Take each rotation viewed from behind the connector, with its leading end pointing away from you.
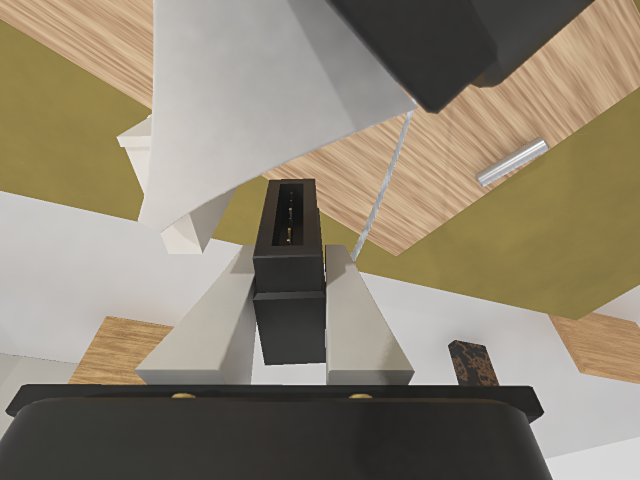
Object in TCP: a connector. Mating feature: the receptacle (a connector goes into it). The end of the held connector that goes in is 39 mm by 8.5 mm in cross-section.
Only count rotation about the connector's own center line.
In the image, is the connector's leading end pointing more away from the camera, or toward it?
Away
